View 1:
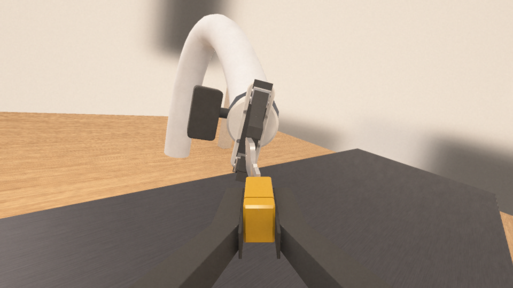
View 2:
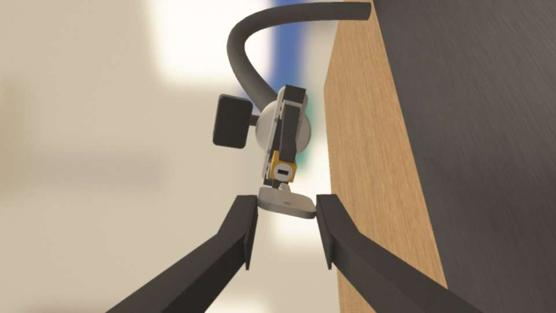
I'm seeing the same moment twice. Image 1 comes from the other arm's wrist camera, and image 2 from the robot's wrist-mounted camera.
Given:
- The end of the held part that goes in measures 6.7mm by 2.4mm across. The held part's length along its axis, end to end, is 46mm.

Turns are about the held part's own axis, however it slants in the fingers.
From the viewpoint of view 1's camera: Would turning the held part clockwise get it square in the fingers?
yes
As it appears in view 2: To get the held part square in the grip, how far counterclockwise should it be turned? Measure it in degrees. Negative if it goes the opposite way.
14
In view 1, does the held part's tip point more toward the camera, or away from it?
toward
